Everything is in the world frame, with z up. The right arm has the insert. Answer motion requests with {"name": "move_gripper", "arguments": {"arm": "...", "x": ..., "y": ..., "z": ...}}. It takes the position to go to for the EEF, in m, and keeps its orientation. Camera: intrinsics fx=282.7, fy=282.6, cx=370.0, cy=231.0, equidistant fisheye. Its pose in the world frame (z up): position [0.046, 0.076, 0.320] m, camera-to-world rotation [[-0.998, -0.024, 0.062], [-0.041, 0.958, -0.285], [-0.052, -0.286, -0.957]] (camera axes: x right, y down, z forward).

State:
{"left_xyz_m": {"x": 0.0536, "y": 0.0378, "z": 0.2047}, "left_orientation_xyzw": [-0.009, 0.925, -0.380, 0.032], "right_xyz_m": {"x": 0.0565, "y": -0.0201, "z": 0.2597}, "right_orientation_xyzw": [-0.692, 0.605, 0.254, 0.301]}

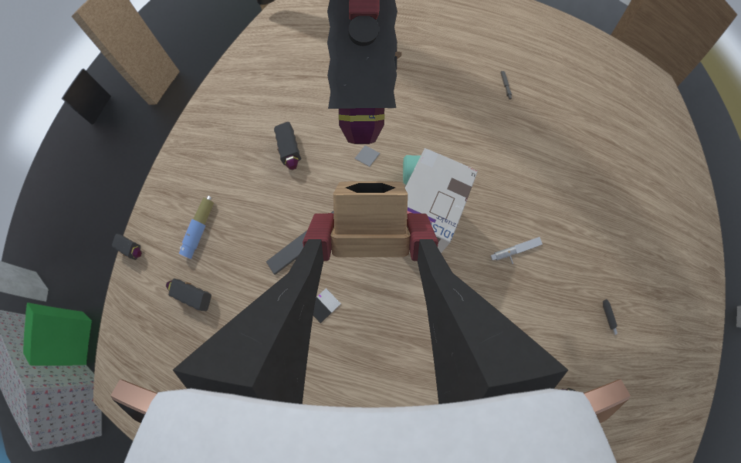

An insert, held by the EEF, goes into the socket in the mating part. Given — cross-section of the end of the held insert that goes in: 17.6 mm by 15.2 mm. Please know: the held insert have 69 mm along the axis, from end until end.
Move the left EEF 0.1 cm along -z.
{"name": "move_gripper", "arguments": {"arm": "left", "x": 0.0536, "y": 0.0378, "z": 0.2037}}
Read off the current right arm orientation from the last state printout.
[-0.692, 0.605, 0.254, 0.301]
